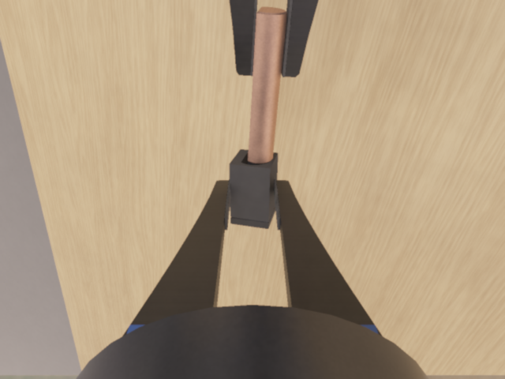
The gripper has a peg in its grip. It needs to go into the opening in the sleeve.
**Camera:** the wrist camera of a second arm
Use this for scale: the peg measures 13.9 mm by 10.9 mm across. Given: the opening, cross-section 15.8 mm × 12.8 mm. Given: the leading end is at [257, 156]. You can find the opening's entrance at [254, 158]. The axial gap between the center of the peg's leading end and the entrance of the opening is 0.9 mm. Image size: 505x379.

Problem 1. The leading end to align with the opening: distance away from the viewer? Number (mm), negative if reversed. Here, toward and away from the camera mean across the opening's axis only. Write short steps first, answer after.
Leading end at [257, 156], opening at [254, 158]
Gap along the axis ≈ 0.9 mm
Pushed straight in, it lands at [257, 158]
Its miss has a component of 0.4 px toward the viewer
Scale that way ≈ 0.84 px/mm
Offset = 0.4 / 0.84 = 0.5 mm
So: 0.5

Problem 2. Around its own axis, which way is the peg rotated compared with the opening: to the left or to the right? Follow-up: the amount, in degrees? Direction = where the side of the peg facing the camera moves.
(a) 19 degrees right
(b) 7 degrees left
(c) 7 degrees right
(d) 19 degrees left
c

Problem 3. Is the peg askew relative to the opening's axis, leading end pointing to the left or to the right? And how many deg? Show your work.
Leading end at [257, 156]
50 mm back along its center line: [266, 45]
If it were straight, that would be at [259, 42]
The difference has a component of 6.9 px to the right
At about 2.5 px/mm, that's 6.9 / 2.5 = 2.8 mm
Its back end leans asin(2.8 / 50) = 3° that way, so its leading end points to the left
So: Left, 3 degrees

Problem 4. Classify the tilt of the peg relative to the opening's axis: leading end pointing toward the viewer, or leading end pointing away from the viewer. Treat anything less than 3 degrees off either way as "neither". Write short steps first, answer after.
If it were straight, the peg would be seen about 67° from end-on
It's seen about 61° from end-on
Its back end leans 67 - 61 = 6° toward the viewer, so its leading end points away from the viewer
So: Away
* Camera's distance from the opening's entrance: 18.6 cm
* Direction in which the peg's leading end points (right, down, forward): [-0.06, 0.83, 0.55]
